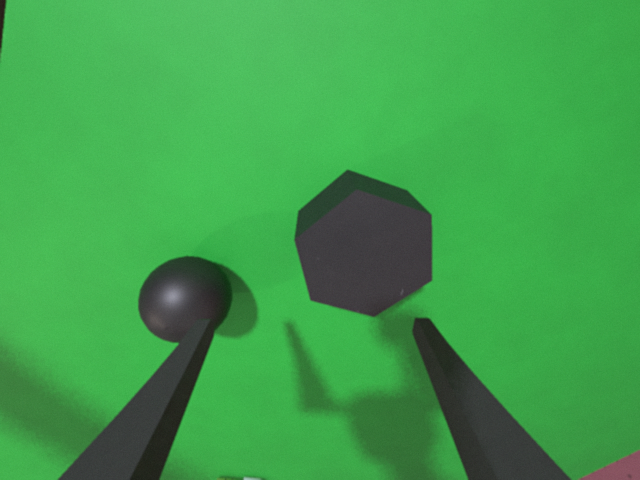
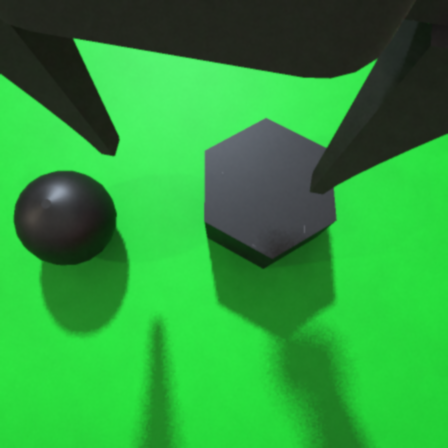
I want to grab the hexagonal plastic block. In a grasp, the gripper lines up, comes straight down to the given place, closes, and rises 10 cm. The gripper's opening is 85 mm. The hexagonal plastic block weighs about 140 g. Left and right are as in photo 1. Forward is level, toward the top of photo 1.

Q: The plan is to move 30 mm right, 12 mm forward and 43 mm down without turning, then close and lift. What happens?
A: It's held firmly, and lifts cleanly.
